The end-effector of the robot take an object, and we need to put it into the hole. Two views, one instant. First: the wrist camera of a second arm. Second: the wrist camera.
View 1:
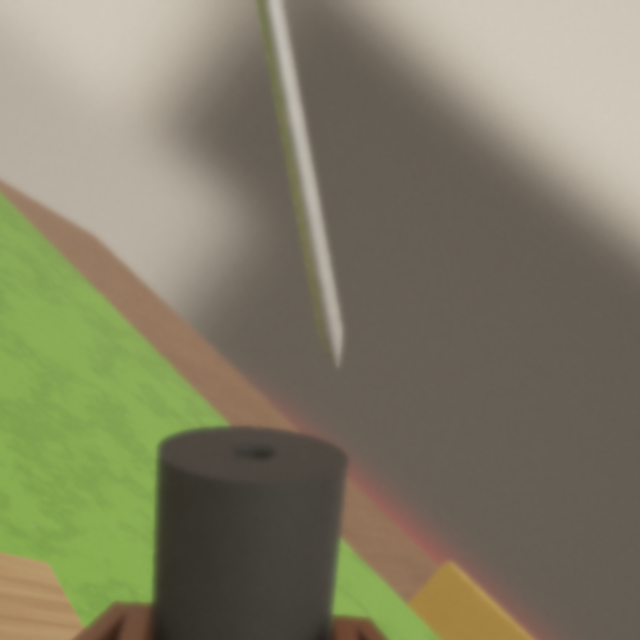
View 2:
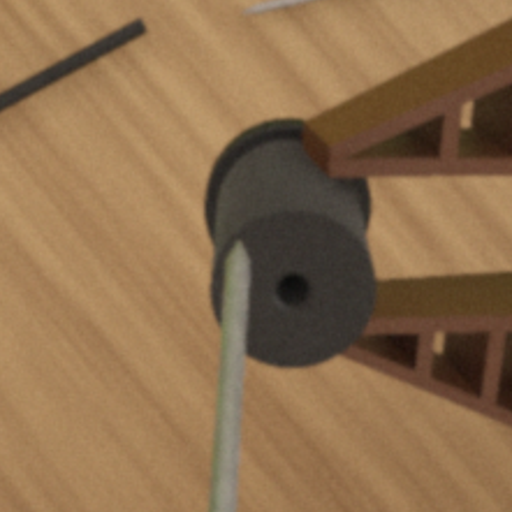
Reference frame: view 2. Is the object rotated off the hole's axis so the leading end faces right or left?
Right
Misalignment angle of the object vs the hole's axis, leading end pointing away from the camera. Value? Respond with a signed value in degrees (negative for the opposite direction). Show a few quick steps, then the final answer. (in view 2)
If it were straight, the object would be seen about 18° from end-on
It's seen about 34° from end-on
Its rear end leans 34 - 18 = 16° away from the camera, so its leading end points towards the camera
=> -16
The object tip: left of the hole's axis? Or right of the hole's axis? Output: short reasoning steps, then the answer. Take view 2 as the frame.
Leading end at [239, 242], hole at [293, 292]
Gap along the axis ≈ 6.3 mm
Pushed straight in, it lands at [240, 220]
Its miss has a component of 51.6 px left
Scale that way ≈ 11.02 px/mm
Offset = 51.6 / 11.02 = 4.7 mm
=> Left
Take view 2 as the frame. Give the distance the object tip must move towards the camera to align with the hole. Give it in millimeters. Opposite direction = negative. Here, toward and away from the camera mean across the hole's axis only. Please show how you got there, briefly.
View 2: leading end at [239, 242], hole at [293, 292]
View 1: leading end at [337, 367], hole at [253, 451]
Let g be the gap along the axis, d the offset away from view 2's camera, and s the offset to the right in view 2
s ≈ -4.7 mm
In view 2 it looks -4.5 mm out along the axis: 0.35 g + 0.94 d + 0.05 s = -4.5
In view 1 it looks 7.6 mm out along the axis: 0.96 g - 0.02 d - 0.29 s = 7.6
Solving: g = 6.4 mm, d = -6.9 mm
=> -6.9
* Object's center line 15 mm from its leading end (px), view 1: [303, 183]
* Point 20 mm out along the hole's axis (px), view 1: [270, 191]
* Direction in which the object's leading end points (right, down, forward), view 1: [0.20, 0.94, 0.28]
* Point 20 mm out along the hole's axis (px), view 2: [299, 380]
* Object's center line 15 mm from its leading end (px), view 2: [232, 352]
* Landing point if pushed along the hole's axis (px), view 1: [330, 439]
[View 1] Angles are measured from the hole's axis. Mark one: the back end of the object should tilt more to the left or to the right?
right
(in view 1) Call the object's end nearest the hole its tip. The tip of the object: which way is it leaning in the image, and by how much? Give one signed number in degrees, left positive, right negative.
-16°
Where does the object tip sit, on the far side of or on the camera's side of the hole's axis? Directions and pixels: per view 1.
Far side
